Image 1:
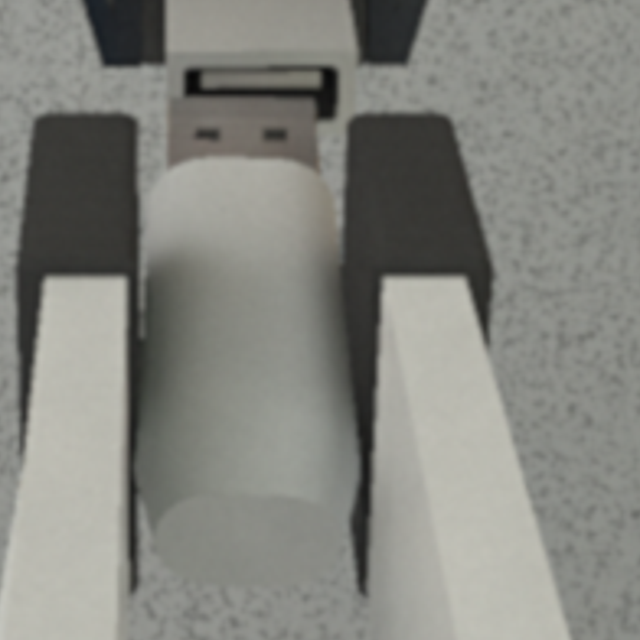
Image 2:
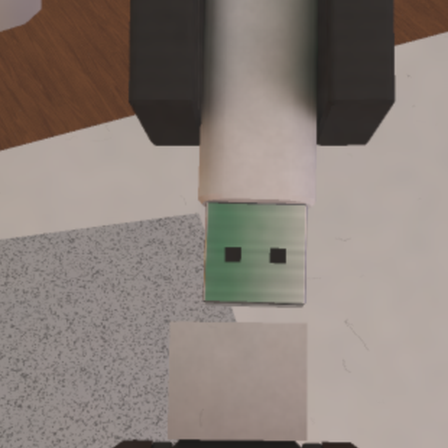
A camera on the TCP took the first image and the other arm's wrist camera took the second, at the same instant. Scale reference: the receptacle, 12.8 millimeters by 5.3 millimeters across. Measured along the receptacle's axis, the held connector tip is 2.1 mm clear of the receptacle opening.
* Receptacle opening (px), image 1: (261, 93)
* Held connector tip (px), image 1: (239, 119)
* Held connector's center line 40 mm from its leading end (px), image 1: (246, 460)
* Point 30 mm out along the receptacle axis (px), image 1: (277, 311)
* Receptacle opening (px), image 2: (238, 323)
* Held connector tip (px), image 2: (254, 305)
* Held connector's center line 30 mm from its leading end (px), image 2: (260, 62)
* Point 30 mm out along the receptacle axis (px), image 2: (241, 73)
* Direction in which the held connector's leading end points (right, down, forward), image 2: [-0.03, 0.98, -0.17]
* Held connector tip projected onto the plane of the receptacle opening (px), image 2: (253, 323)
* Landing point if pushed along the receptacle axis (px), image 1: (239, 106)
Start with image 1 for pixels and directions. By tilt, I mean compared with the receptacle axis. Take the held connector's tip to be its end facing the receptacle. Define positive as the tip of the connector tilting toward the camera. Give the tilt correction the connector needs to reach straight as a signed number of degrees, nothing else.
-2
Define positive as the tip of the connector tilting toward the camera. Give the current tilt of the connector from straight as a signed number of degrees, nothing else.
2
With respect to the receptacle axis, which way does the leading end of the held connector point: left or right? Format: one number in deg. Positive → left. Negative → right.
-1
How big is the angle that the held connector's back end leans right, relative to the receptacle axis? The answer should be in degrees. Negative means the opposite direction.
-1
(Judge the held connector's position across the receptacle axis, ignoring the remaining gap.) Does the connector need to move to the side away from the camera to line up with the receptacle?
No
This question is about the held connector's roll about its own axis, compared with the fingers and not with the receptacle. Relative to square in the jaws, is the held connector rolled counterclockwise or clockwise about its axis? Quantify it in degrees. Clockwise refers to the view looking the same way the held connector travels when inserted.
0°
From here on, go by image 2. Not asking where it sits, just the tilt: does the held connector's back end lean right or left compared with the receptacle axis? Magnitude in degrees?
Right, 1°
